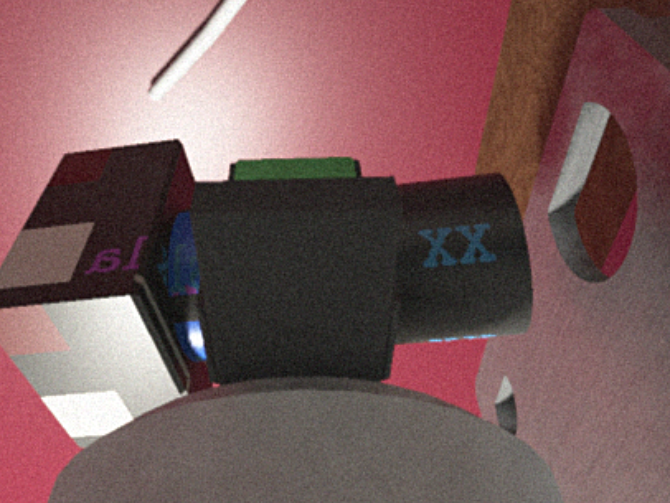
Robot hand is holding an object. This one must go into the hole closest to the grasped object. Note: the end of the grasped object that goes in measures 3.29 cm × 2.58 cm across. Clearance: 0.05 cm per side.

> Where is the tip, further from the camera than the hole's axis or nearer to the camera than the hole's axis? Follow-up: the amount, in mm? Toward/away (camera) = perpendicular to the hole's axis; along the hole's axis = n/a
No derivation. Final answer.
Further, 10 mm

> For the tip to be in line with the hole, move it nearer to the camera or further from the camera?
Nearer

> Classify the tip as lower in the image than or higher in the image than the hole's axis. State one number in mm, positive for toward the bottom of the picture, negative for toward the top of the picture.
11

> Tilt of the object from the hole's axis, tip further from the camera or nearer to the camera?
Nearer

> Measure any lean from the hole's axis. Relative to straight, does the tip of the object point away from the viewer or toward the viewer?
toward

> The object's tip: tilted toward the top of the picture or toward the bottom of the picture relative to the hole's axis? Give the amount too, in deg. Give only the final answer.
Up, 5°

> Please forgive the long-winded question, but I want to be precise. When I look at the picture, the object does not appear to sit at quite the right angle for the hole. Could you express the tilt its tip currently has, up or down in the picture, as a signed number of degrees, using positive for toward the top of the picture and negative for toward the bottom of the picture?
+5°
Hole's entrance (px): [584, 192]
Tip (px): [506, 251]
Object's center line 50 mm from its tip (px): [266, 275]
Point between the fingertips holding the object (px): [296, 242]
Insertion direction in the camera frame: [1.00, -0.02, -0.01]
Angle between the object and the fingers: 92°
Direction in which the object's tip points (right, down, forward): [0.99, -0.12, -0.12]
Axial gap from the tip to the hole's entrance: 12 mm
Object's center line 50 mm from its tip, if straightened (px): [262, 257]
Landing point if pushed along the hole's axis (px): [563, 250]
